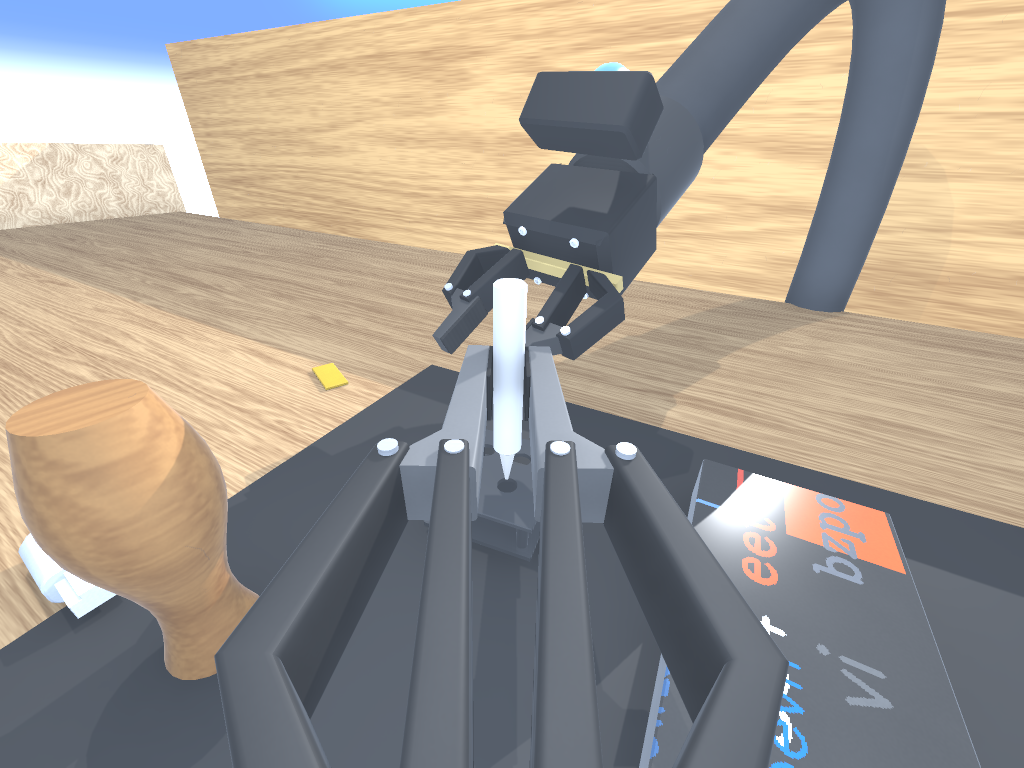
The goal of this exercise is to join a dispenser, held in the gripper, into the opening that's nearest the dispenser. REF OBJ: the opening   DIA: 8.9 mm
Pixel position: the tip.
(506, 478)
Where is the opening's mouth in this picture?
(507, 485)
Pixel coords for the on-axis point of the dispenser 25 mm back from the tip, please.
(507, 431)
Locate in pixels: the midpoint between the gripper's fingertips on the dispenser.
(508, 367)
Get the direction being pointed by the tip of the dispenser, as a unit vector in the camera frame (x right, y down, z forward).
[-0.02, 0.87, 0.50]
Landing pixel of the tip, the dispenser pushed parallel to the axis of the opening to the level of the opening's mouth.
(506, 482)
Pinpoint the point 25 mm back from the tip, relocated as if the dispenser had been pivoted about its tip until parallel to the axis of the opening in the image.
(507, 431)
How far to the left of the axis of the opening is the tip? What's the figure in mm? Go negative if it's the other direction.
+0.2
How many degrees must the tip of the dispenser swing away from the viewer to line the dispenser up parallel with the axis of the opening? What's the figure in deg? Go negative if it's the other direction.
0
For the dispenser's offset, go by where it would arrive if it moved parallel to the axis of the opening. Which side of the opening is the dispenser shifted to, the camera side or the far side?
The far side, 1.7 mm.
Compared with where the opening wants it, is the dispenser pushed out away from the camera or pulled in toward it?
Pushed out
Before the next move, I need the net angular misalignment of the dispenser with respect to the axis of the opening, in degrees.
0
